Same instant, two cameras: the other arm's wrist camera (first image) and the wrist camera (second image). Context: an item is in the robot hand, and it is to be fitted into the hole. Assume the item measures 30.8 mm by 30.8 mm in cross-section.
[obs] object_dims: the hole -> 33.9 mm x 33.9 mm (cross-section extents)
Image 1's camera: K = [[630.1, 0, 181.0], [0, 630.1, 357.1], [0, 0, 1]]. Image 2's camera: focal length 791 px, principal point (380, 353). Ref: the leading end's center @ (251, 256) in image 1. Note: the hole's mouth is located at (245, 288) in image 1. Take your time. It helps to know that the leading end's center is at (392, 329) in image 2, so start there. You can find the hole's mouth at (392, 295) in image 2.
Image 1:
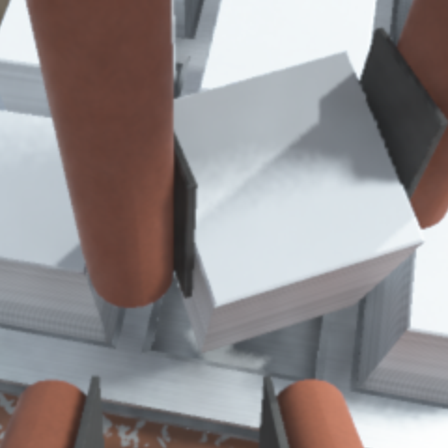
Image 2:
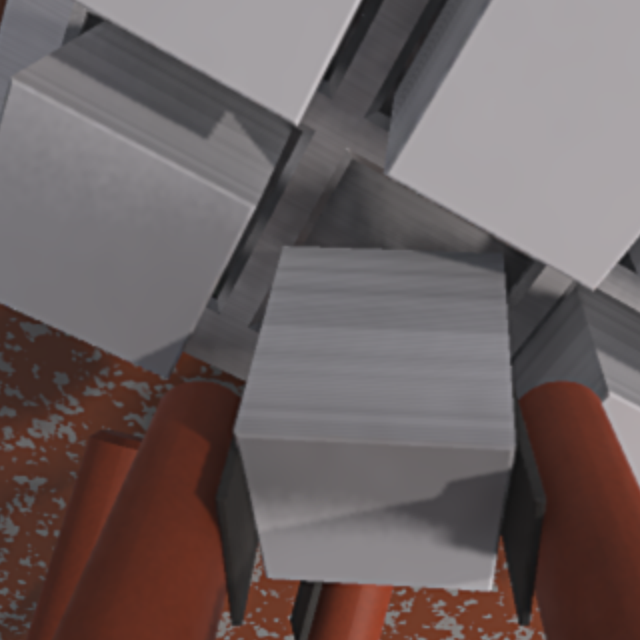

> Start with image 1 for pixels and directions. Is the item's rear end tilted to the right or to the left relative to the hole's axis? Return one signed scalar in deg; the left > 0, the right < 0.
-4
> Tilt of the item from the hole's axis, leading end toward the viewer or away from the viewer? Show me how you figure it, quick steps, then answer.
Leading end at (251, 256)
30 mm back along its center line: (277, 187)
If it were straight, that would be at (268, 155)
The difference has a component of 28.2 px toward the viewer
At about 5.62 px/mm, that's 28.2 / 5.62 = 5.0 mm
Its rear end leans asin(5.0 / 30) = 10° that way, so its leading end points away from the viewer
So: away
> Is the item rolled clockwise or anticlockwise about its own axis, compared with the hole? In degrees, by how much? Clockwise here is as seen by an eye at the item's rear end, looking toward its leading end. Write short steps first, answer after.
Across its leading end, its midline runs from (177, 278) to (323, 233)
Matched to the hole, that would run from (175, 241) to (326, 271)
So it's rolled about 29° anticlockwise
So: 29° anticlockwise
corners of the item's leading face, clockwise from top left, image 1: (154, 208), (297, 166), (350, 304), (202, 351)
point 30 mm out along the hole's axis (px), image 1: (259, 207)
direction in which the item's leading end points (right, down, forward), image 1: [-0.02, 0.18, 0.98]
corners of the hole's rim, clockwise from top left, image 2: (351, 161), (536, 264), (427, 406), (259, 325)
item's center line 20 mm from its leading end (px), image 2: (383, 428)
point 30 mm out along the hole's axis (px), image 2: (383, 405)
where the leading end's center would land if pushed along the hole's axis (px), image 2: (395, 290)
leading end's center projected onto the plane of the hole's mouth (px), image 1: (246, 284)
